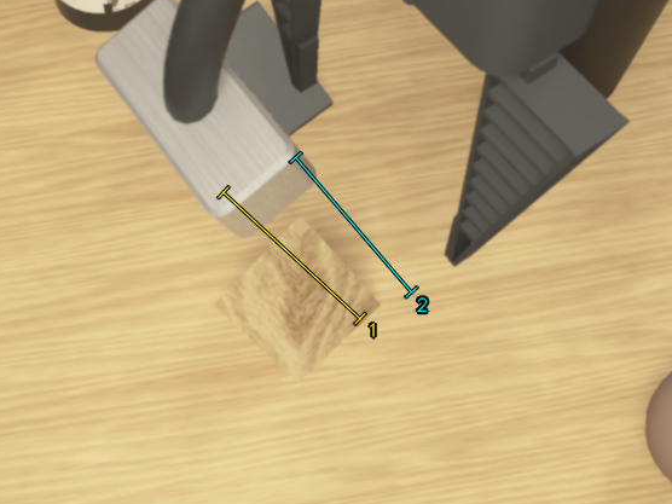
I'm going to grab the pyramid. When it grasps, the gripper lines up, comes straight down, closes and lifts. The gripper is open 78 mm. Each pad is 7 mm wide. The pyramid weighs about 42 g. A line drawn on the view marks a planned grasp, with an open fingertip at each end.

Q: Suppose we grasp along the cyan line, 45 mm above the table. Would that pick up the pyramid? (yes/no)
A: no
